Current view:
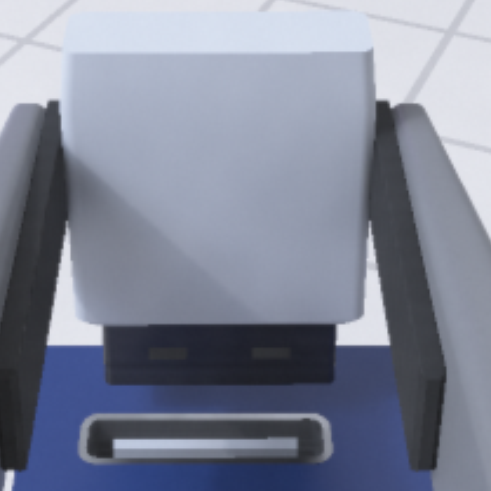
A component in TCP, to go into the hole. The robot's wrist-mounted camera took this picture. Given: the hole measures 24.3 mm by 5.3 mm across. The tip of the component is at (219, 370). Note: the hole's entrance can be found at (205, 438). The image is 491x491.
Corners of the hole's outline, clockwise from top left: (89, 419), (321, 419), (325, 457), (85, 457)
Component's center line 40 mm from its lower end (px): (217, 33)
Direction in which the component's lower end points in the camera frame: [0.01, 0.88, 0.47]
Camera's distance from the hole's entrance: 14.3 cm
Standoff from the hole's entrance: 5.3 mm
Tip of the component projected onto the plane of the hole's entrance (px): (219, 408)
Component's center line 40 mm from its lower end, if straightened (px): (219, 34)
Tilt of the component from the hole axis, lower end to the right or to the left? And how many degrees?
Right, 0.2°
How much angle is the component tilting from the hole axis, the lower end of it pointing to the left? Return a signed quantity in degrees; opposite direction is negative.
-0.2
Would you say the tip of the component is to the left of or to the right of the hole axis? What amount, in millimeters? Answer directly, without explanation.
Right, 1.5 mm
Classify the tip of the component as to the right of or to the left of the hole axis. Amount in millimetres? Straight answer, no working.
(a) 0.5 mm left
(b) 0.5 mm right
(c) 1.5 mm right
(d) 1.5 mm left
c
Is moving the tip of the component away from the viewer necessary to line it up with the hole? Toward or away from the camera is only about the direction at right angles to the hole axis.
No
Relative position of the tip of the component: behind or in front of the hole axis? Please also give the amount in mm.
Behind, 4.2 mm
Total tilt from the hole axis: 0.4°
